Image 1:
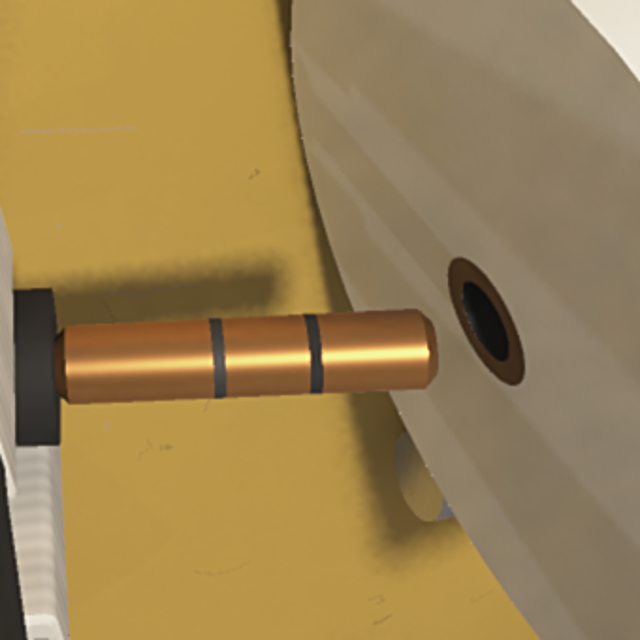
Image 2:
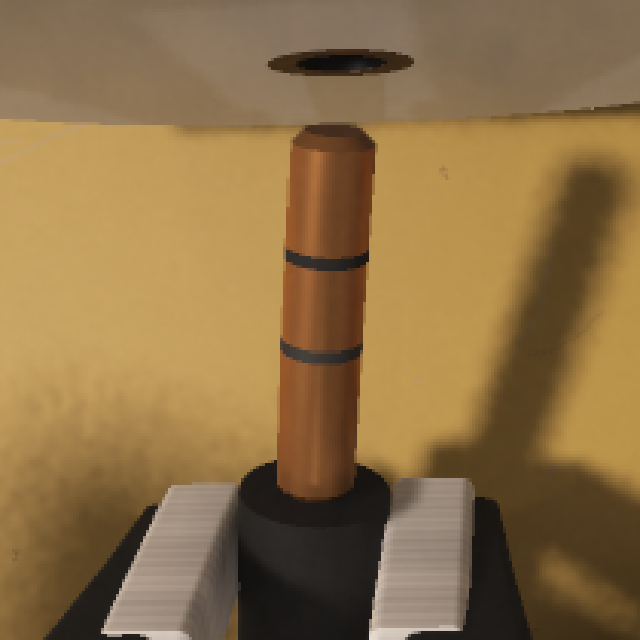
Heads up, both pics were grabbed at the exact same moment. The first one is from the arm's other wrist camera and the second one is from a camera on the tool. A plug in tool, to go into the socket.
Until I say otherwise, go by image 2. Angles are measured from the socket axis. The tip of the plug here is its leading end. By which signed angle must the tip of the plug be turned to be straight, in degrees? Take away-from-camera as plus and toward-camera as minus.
+21°
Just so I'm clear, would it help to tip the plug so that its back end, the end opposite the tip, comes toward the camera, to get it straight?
Yes
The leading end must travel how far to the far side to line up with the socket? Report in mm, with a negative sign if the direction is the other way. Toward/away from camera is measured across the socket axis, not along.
0.8
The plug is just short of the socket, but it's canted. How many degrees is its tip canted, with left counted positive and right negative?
-4°
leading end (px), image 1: (432, 348)
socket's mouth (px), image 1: (485, 321)
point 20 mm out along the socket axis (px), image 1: (260, 415)
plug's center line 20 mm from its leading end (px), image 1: (179, 360)
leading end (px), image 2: (334, 130)
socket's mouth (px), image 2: (341, 63)
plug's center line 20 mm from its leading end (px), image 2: (320, 378)
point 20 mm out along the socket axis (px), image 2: (344, 328)
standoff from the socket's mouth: 5.2 mm
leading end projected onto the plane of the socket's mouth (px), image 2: (334, 61)
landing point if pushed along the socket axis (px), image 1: (490, 323)
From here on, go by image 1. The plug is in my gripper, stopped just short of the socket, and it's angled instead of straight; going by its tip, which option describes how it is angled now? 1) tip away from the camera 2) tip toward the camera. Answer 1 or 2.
2
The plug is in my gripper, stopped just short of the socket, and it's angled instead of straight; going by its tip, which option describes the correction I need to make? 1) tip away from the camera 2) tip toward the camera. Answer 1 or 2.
1
